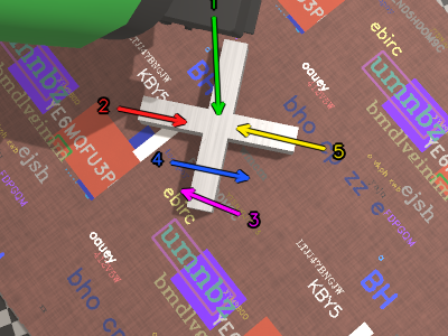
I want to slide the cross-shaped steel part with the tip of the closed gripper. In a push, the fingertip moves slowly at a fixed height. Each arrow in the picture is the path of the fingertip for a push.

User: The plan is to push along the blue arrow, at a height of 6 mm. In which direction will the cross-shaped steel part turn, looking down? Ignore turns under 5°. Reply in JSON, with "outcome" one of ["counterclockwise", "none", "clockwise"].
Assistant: {"outcome": "counterclockwise"}
